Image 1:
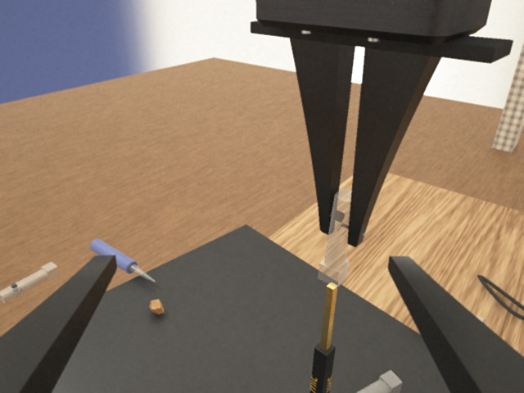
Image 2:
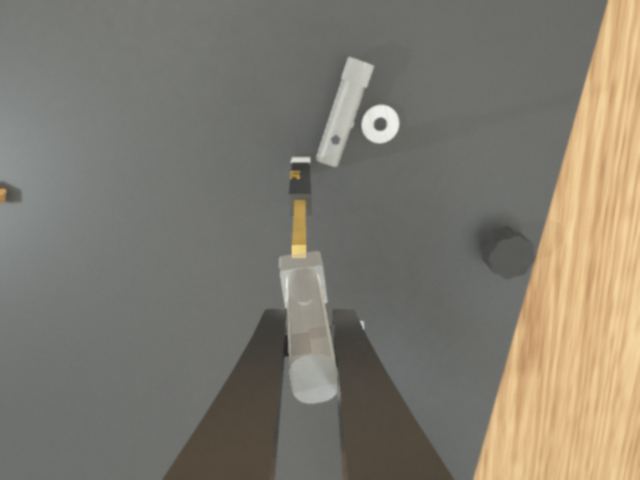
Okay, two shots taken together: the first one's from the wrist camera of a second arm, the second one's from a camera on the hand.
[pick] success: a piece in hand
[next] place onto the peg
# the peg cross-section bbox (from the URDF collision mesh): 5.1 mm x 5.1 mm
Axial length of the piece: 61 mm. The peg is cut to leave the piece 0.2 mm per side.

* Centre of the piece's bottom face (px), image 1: (332,277)
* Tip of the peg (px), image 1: (332,285)
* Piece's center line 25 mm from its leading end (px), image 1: (337,245)
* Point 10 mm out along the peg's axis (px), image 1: (333,273)
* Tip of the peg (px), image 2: (299,251)
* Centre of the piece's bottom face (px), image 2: (302,271)
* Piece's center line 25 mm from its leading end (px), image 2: (306,306)
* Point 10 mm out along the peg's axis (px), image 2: (298,262)
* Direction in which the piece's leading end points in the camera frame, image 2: [-0.08, -0.36, 0.93]
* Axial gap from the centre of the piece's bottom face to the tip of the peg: 10.1 mm
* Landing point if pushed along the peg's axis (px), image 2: (302,260)
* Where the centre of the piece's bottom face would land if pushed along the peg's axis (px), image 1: (330,289)

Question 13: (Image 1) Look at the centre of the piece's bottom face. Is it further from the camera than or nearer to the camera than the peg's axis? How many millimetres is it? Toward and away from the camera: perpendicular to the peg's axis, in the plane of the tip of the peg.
3.5 mm nearer

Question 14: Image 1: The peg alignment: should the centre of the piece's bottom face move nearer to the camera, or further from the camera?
Further

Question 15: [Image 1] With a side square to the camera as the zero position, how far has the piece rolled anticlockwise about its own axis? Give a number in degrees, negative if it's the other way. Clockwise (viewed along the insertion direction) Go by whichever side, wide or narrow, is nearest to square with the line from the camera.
-21

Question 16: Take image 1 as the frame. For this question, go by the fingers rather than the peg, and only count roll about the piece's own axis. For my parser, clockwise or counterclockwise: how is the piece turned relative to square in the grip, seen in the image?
counterclockwise

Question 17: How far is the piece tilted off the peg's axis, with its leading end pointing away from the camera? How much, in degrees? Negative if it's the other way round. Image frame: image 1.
1

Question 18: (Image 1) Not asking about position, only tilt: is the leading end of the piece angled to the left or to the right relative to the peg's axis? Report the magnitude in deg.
3° left

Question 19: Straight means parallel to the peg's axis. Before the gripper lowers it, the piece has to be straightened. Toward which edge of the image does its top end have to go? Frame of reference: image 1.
Left

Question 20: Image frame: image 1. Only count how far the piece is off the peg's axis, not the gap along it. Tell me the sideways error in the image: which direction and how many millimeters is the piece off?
Left, 0.7 mm

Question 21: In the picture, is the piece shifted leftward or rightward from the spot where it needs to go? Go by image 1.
It's shifted leftward.

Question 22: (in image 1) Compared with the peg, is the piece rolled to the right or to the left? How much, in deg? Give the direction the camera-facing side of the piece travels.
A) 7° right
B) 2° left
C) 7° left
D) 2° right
A

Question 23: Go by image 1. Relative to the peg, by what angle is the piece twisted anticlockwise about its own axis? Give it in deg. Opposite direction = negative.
7

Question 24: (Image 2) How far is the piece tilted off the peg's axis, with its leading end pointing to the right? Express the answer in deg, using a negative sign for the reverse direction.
-3

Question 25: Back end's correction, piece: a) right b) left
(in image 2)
b
